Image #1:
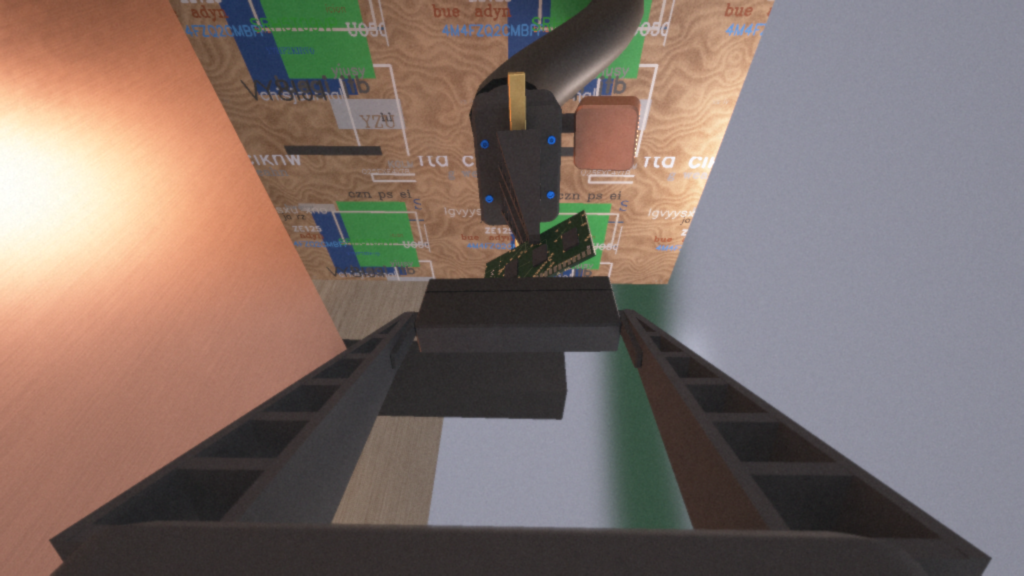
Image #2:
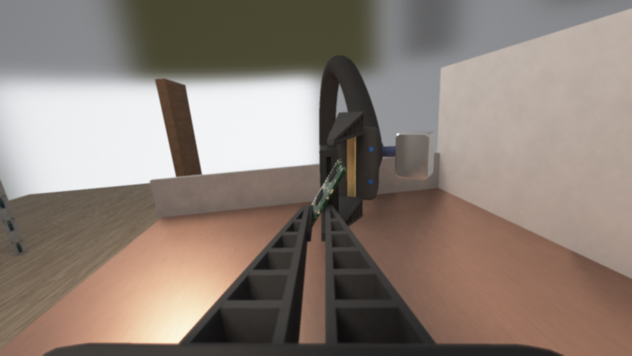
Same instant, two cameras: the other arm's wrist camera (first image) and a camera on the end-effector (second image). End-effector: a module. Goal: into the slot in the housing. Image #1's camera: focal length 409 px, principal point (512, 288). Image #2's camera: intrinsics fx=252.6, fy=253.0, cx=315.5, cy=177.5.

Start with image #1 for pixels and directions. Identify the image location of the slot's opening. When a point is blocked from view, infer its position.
(518, 291)

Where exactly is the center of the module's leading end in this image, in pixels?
(534, 284)

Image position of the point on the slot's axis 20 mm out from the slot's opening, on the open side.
(519, 259)

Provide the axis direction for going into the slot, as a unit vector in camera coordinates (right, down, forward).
[-0.03, 0.61, -0.79]

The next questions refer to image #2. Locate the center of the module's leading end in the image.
(318, 194)

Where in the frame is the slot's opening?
(329, 196)

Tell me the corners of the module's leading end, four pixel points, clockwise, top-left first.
(338, 158), (341, 159), (300, 227), (298, 226)

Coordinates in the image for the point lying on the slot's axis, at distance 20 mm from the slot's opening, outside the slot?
(330, 207)

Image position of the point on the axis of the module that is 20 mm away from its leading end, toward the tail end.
(318, 205)

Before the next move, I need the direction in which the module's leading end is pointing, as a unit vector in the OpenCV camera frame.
[0.04, -0.24, 0.97]

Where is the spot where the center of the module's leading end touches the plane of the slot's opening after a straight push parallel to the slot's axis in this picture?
(319, 188)

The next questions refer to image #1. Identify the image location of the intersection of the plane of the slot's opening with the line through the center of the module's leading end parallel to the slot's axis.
(534, 305)

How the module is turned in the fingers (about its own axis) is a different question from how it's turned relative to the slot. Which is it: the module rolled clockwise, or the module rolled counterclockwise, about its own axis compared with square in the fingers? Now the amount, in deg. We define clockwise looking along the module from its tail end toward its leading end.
31° clockwise

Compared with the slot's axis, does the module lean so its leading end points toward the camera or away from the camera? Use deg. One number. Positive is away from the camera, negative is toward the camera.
0

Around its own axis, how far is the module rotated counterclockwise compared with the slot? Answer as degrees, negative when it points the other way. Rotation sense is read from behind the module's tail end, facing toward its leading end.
-31

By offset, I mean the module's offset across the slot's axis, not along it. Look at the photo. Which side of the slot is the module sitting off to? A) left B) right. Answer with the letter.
B

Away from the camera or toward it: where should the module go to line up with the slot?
Toward it

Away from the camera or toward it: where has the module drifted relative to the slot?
Away from it

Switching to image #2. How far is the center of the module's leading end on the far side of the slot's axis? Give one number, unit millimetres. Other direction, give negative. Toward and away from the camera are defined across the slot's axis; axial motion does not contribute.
-5.4
